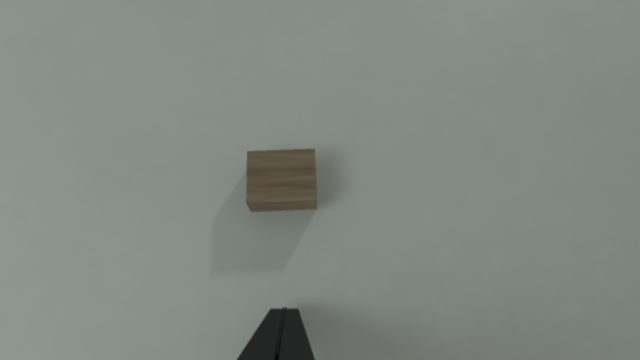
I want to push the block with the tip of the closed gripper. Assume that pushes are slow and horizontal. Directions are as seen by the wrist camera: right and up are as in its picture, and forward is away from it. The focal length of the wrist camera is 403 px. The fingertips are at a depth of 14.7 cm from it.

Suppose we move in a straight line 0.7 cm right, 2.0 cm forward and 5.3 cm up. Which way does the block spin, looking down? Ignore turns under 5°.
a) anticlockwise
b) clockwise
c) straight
a
